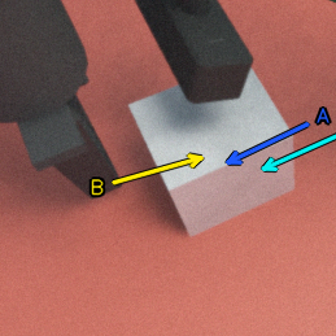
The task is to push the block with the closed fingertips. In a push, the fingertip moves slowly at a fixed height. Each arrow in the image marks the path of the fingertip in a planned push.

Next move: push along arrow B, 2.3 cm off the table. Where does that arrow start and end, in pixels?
From (114, 182) to (200, 158)

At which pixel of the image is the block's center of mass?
(217, 150)

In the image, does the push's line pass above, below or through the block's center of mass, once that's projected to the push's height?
Through it

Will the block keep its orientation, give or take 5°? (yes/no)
yes
